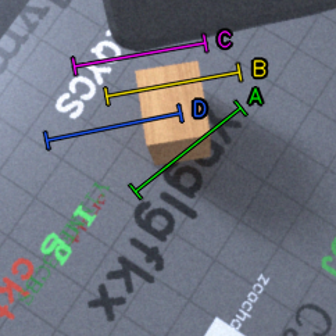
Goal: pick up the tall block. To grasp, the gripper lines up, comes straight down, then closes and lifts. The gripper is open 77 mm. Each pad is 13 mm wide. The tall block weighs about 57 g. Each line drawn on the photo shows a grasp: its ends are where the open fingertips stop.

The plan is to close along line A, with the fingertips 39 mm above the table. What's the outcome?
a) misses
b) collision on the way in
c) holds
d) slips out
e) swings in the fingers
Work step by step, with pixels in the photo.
Open fingertips: (135, 191) and (240, 108)
Way in: clear.
The fingers overlap it by 26 mm from their tips.
They meet a corner or a slope.
That's too steep for friction to hold.
Answer: d
